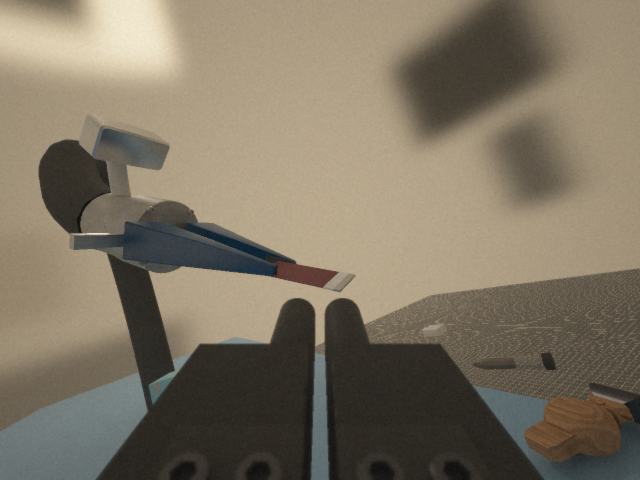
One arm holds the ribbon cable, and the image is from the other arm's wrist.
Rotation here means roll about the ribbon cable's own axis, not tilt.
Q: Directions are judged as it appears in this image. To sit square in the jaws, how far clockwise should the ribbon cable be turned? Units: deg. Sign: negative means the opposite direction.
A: 17
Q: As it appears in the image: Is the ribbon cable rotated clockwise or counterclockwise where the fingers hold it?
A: counterclockwise
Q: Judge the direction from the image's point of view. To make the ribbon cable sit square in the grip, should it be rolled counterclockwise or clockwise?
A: clockwise
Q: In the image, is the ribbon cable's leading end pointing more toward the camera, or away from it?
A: toward
